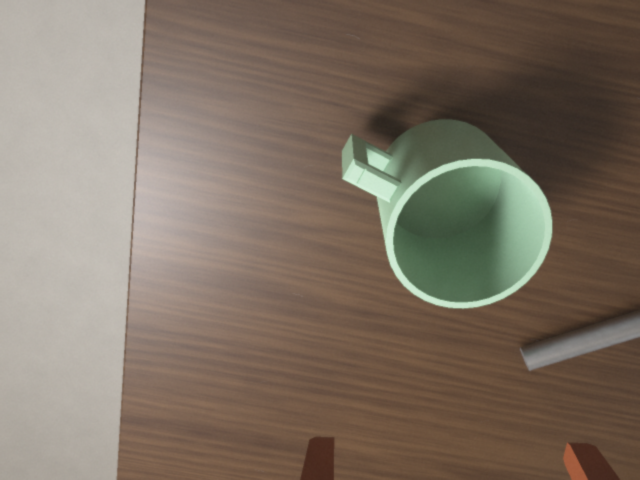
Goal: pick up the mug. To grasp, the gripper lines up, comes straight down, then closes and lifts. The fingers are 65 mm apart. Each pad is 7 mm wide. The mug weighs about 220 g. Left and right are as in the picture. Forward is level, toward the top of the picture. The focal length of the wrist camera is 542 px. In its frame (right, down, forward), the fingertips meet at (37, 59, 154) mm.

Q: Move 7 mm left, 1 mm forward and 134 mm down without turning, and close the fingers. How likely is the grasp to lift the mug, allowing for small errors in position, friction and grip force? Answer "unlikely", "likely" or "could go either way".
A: unlikely
